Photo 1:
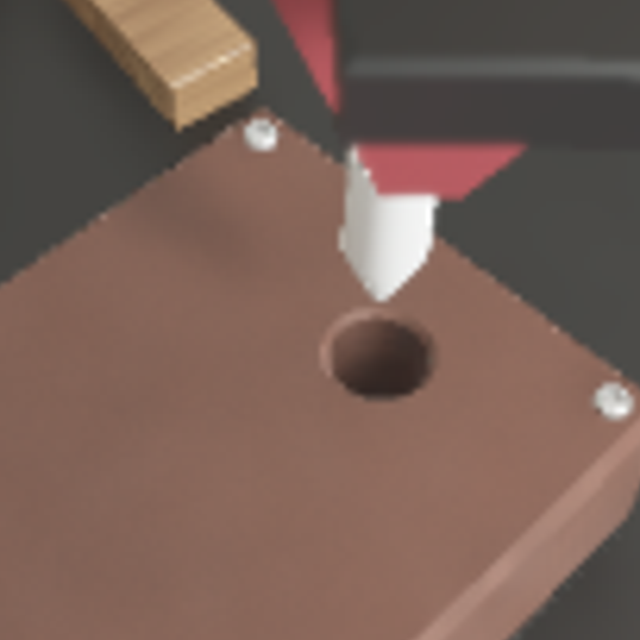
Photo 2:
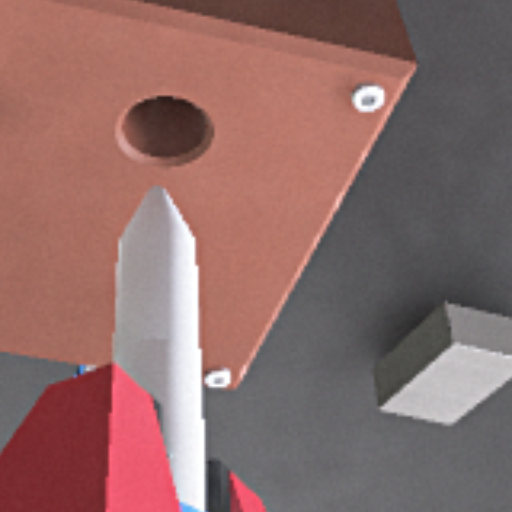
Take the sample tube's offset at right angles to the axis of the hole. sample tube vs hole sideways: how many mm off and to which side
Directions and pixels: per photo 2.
1.0 mm, left
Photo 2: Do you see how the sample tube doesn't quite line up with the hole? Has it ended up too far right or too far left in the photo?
It's ended up too far left.
